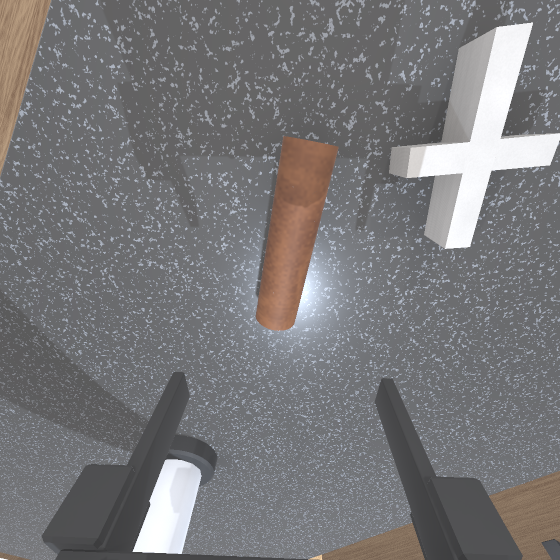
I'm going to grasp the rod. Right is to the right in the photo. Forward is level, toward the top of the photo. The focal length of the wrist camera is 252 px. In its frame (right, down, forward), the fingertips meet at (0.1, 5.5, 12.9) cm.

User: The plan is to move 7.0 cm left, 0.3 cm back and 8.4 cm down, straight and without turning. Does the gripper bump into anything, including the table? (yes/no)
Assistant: yes

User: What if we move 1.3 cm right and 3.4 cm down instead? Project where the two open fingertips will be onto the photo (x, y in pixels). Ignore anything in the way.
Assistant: (227, 339) and (382, 344)

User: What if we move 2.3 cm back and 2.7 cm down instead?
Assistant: (208, 373) and (357, 378)

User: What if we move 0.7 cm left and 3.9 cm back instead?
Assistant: (187, 429) and (353, 435)

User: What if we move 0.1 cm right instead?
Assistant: (188, 384) and (378, 390)
